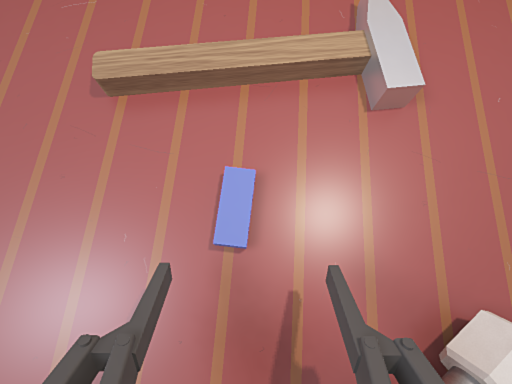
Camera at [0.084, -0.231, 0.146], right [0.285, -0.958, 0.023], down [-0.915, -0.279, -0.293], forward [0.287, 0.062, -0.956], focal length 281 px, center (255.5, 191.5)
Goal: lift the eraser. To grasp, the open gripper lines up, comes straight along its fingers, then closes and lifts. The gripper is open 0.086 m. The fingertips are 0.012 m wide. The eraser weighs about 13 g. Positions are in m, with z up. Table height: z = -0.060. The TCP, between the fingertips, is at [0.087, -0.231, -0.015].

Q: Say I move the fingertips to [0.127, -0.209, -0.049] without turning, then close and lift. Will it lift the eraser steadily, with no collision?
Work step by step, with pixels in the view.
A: Open fingertips: [175, 207] and [296, 209]
Their height above the table: 0.011 m
Way in: clear.
The fingers overlap it by 0.009 m from their tips.
Width at the pads: 0.023 m
Once gripped, the pads press on it about 5° from head-on.
Weight: about 13 g
Center of mass: [235, 207]
The pads can hold that.
Answer: Yes
